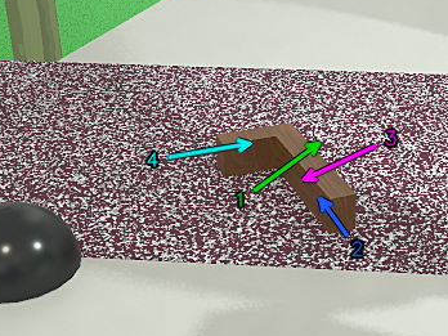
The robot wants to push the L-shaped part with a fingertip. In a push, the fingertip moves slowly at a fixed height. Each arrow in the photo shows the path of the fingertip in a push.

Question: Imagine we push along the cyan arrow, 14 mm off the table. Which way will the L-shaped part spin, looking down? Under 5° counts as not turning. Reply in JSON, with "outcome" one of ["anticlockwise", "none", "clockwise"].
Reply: {"outcome": "clockwise"}
